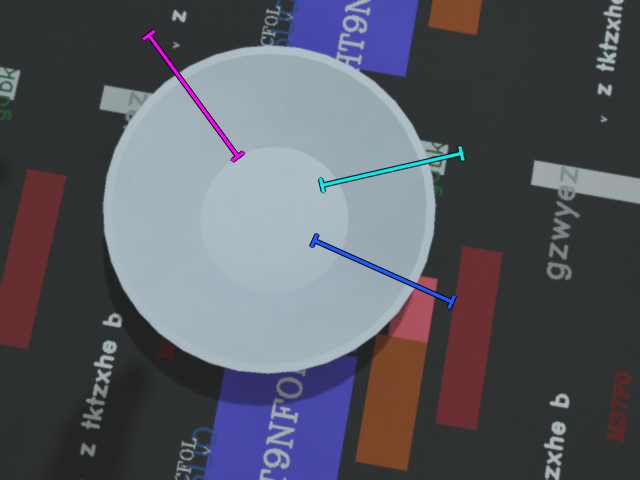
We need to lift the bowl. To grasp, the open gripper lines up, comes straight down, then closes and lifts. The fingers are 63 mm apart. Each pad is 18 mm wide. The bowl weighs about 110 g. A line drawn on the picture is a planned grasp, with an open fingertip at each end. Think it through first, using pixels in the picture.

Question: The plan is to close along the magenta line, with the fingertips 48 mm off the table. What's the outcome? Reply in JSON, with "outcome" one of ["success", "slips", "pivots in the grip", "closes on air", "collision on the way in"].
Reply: Open fingertips: (148, 35) and (237, 156)
Way in: clear.
Between the pads: nothing. They close 6 mm short of it.
Answer: {"outcome": "closes on air"}
